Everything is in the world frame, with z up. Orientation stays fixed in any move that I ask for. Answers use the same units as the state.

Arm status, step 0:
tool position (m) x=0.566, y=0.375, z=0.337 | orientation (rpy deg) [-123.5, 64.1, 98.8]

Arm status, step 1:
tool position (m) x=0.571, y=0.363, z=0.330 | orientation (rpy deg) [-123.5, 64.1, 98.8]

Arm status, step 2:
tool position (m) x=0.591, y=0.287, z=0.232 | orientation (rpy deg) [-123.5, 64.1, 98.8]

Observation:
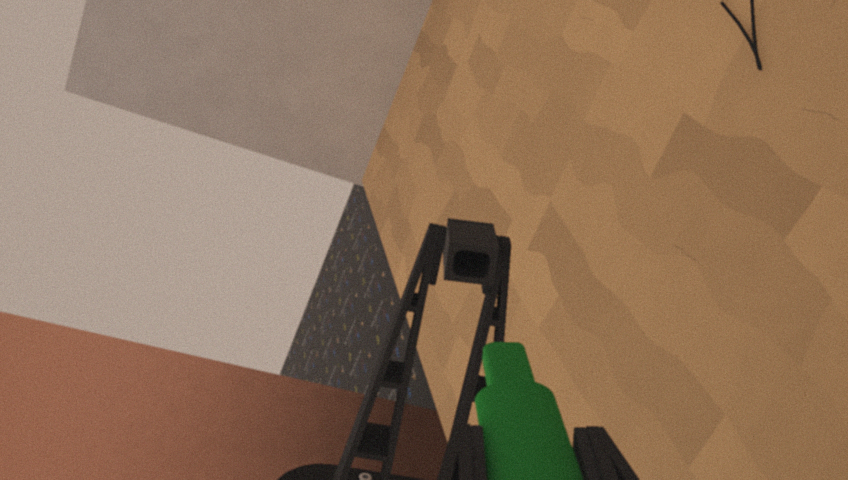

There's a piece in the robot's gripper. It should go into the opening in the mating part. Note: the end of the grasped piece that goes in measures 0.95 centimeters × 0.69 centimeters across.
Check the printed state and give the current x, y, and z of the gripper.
x=0.591, y=0.287, z=0.232
